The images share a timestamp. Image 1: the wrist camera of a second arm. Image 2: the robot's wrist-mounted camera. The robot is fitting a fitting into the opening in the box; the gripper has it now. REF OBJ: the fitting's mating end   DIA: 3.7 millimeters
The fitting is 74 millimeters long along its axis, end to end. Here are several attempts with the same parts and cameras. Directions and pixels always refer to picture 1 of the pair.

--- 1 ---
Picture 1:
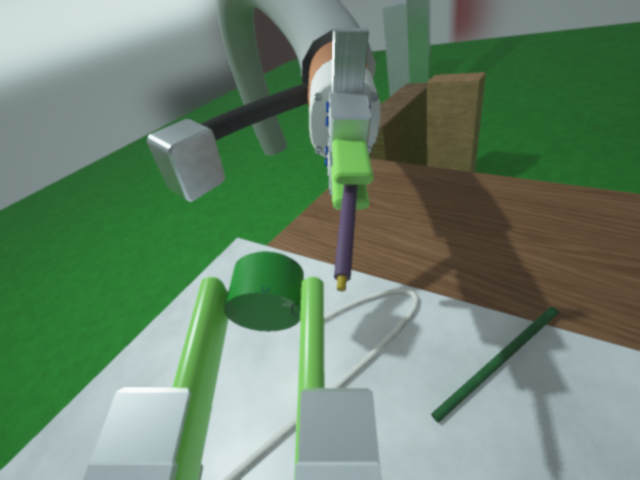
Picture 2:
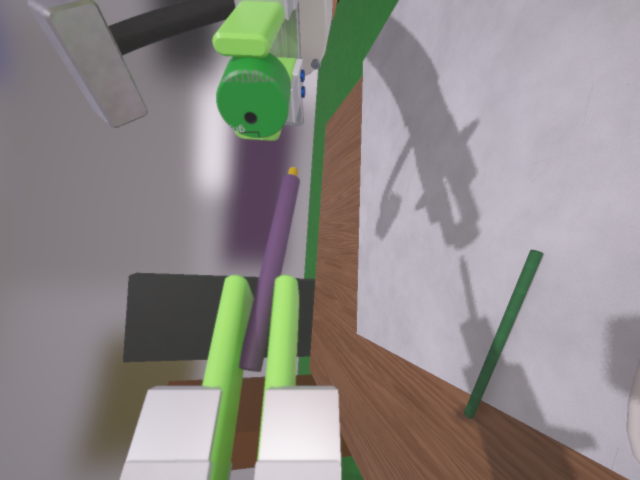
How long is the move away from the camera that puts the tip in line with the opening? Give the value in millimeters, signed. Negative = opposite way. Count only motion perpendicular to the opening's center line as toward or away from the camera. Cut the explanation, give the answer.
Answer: -13
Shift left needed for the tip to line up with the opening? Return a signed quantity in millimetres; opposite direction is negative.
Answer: 22
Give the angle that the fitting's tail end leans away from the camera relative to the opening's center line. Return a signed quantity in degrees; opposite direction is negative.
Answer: -7
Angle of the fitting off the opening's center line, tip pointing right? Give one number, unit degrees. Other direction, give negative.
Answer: -7
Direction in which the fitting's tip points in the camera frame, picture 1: [-0.12, 0.81, -0.58]
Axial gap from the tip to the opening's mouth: 1 mm

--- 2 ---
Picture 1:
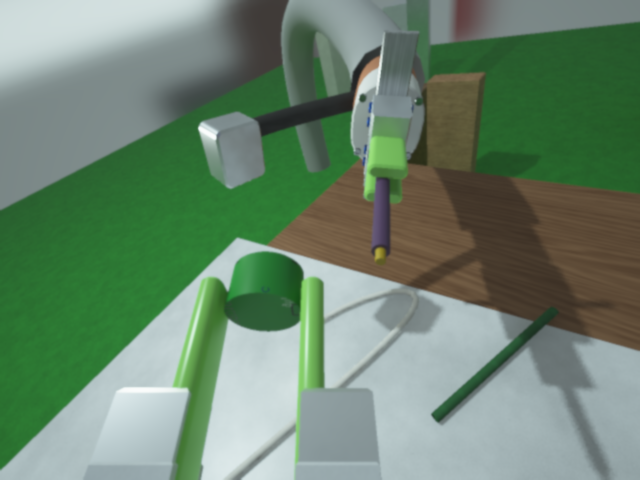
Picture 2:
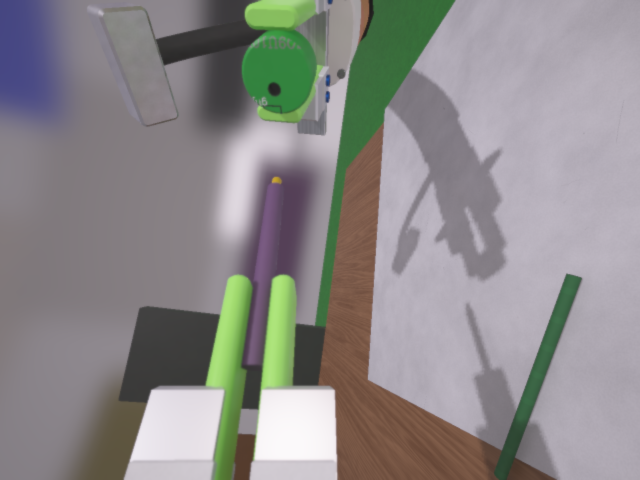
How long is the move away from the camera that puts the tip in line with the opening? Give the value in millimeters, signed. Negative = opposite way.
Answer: 0
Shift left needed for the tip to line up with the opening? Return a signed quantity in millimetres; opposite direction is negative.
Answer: 35
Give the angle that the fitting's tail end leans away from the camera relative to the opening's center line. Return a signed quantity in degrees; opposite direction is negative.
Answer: 5
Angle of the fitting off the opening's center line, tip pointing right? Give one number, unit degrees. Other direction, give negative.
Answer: -9
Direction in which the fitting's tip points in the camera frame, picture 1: [-0.17, 0.66, -0.73]
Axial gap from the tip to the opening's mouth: 2 mm
